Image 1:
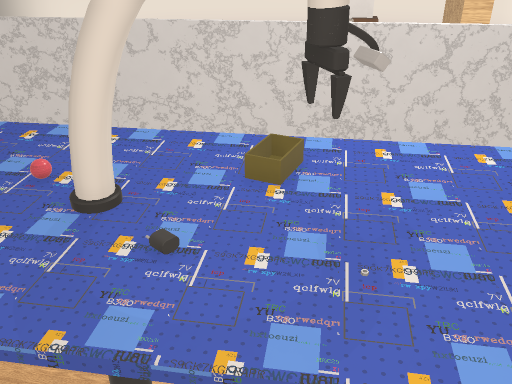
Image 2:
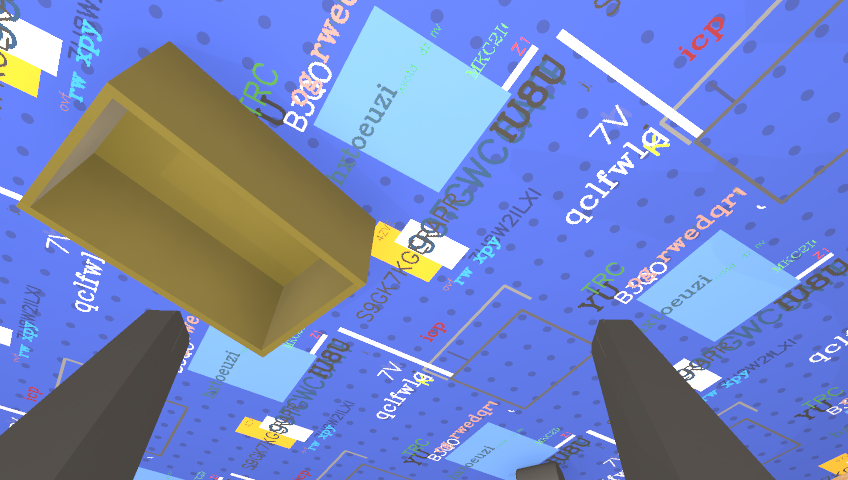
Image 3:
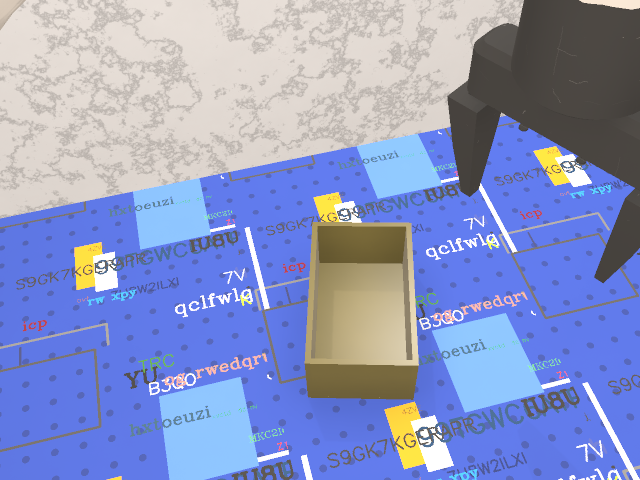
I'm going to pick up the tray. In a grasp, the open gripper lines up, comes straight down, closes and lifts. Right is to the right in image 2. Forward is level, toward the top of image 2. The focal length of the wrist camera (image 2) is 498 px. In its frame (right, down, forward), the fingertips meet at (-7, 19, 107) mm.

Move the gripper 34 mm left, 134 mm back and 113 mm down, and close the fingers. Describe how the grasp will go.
The fingers miss it, and close on air.

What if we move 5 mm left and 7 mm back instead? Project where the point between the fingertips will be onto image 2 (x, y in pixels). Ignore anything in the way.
(367, 348)

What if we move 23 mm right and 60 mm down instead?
(476, 186)

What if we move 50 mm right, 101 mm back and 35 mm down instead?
(533, 441)

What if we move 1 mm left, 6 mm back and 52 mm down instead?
(400, 215)

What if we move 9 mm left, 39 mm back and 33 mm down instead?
(372, 336)

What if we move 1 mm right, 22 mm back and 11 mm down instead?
(399, 357)
